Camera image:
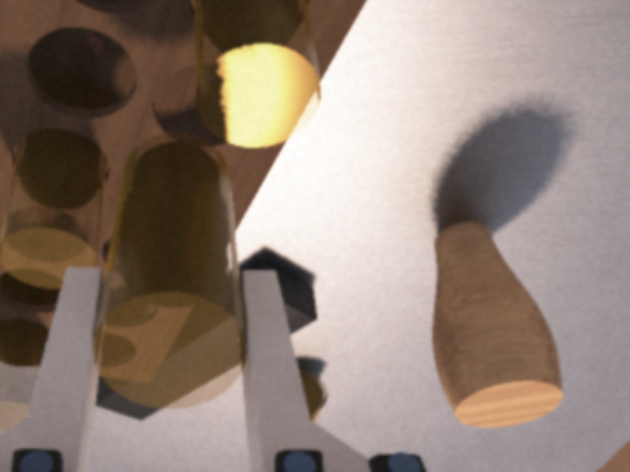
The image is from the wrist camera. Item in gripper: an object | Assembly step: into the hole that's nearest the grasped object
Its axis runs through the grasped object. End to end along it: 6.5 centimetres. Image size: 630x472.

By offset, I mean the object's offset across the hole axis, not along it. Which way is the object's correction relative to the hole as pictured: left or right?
Right
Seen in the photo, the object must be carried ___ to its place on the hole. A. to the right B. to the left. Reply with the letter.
A
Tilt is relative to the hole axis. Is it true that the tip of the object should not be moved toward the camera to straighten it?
No
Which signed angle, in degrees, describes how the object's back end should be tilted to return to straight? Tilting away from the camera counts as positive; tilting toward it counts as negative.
+19°
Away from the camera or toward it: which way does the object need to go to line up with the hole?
away
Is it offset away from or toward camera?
Toward
